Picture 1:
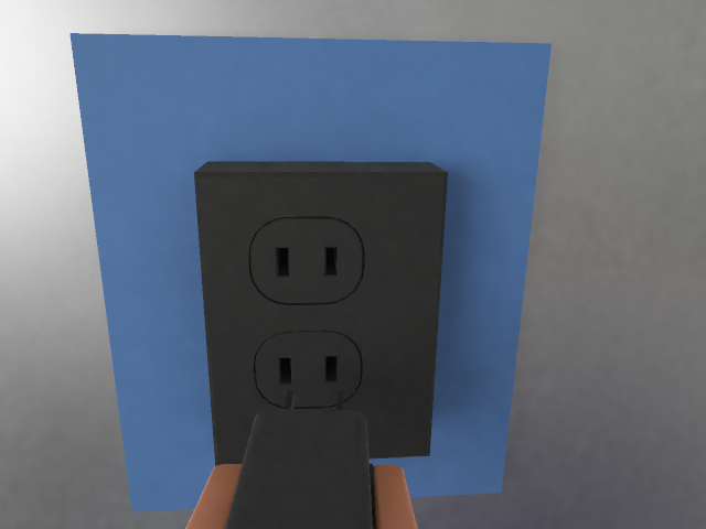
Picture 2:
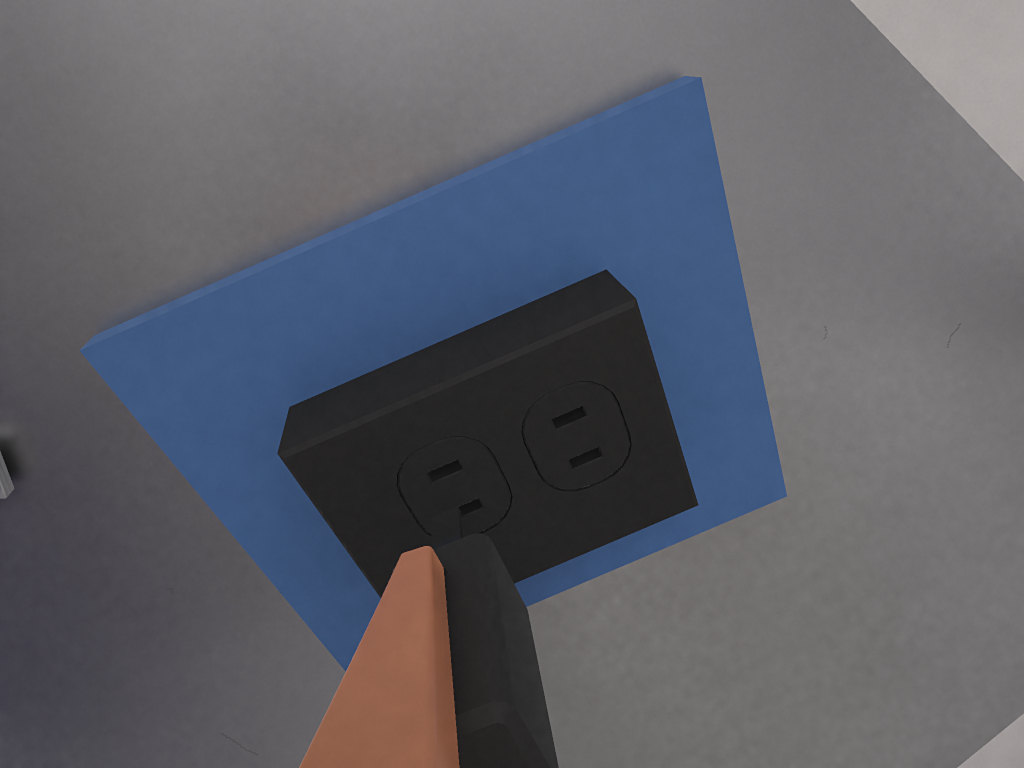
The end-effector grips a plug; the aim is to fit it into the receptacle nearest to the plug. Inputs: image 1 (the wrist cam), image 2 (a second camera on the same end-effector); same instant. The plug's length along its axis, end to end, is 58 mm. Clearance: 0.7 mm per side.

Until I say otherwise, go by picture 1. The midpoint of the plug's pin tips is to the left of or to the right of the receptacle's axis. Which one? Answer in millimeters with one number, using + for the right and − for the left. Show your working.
Tip at (315, 400), receptacle at (308, 370)
Gap along the axis ≈ 13.0 mm
Pushed straight in, it lands at (314, 375)
Its miss has a component of 5.8 px to the right
Scale that way ≈ 3.6 px/mm
Offset = 5.8 / 3.6 = 1.6 mm
Final answer: 1.6
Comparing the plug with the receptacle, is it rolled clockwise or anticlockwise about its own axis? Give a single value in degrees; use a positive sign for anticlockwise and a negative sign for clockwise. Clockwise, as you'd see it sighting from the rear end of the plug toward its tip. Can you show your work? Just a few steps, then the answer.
Across its tip, its midline runs from (288, 400) to (343, 400)
Matched to the receptacle, that would run from (288, 400) to (343, 400)
So it's rolled about 0°
Final answer: 0
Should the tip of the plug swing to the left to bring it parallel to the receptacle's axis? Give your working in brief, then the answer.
Tip at (315, 400)
30 mm back along its center line: (307, 481)
If it were straight, that would be at (319, 477)
The difference has a component of 12.1 px to the left
At about 4.86 px/mm, that's 12.1 / 4.86 = 2.5 mm
Its rear end leans asin(2.5 / 30) = 5° that way, so its tip points to the right
Final answer: yes
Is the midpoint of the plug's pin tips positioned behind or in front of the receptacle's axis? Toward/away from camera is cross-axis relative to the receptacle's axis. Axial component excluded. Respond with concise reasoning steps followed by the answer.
Picture 1: tip at (315, 400), receptacle at (308, 370)
Picture 2: tip at (457, 534), receptacle at (455, 491)
Let g be the gap along the axis, d the offset away from picture 1's camera, and s the offset to the right in picture 1
s ≈ 1.6 mm
In picture 1 it looks 7.7 mm out along the axis: 0.47 g + 0.88 d - 0.01 s = 7.7
In picture 2 it looks -1.2 mm across the axis (right is positive): -0.96 d + 0.3 s = -1.2
Solving: g = 13.1 mm, d = 1.8 mm
Final answer: behind
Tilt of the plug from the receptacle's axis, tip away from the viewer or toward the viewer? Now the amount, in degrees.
toward, 2°
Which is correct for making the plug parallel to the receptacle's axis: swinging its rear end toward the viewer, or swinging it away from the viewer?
toward
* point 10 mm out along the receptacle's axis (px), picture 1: (309, 388)
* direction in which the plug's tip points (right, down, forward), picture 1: [-0.01, -0.33, 0.94]
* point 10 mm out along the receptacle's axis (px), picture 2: (460, 517)
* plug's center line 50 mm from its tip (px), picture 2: (471, 736)
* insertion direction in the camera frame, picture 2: [-0.18, -0.45, 0.87]
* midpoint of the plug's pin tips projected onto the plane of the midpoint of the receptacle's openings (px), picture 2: (452, 499)
